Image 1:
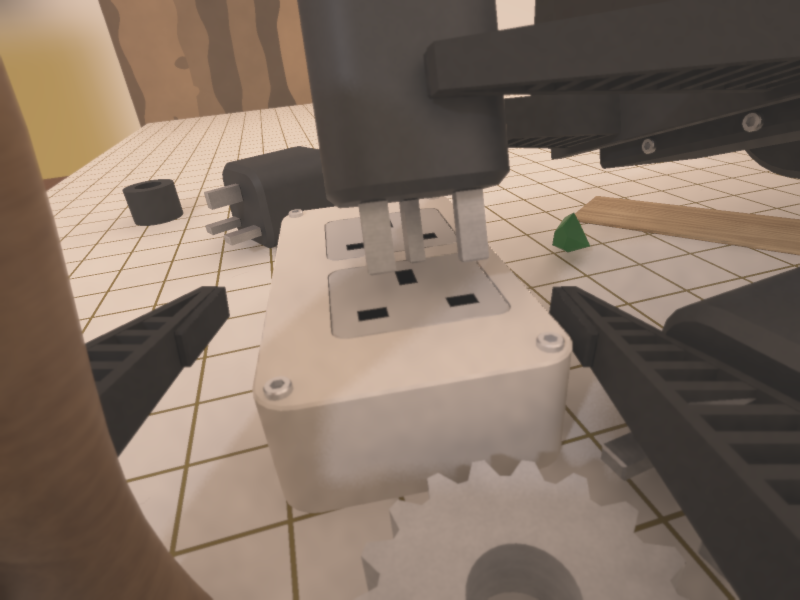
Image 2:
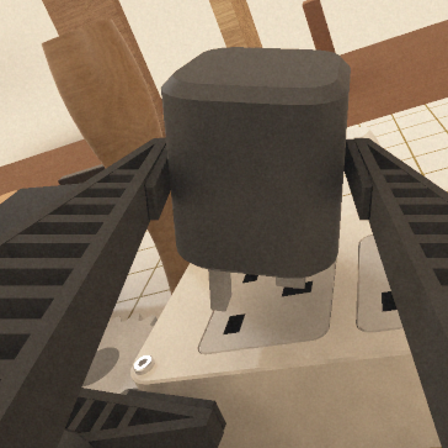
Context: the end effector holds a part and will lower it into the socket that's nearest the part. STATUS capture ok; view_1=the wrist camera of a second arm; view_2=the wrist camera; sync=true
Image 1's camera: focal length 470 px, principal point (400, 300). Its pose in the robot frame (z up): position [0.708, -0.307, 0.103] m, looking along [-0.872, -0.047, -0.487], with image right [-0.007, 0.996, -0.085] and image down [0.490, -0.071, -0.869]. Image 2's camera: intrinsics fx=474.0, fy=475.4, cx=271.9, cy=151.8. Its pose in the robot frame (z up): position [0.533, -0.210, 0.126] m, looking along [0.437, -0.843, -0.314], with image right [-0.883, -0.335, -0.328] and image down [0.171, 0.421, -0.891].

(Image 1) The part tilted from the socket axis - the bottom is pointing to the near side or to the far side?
Near side

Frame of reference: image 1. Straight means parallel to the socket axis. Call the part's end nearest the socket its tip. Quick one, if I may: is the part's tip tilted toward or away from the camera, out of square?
Toward

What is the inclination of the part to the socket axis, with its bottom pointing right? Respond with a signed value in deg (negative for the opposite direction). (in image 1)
3

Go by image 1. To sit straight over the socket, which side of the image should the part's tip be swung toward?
Left

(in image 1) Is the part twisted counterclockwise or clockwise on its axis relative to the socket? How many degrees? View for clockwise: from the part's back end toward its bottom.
1° counterclockwise

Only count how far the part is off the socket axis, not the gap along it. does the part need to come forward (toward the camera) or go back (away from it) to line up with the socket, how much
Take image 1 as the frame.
forward, 0.8 mm

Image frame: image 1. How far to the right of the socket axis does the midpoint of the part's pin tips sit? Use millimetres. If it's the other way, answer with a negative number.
3.1

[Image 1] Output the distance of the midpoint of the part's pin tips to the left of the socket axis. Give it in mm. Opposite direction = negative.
-3.1
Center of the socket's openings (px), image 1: (410, 289)
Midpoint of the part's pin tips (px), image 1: (421, 263)
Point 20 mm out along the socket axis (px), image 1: (404, 215)
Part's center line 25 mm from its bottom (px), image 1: (408, 162)
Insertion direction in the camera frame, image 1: [0.08, 0.87, 0.49]
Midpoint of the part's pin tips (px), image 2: (264, 281)
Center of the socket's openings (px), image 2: (273, 292)
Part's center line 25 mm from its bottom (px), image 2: (263, 203)
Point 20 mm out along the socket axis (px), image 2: (249, 235)
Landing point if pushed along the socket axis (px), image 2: (272, 299)
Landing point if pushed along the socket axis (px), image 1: (422, 286)
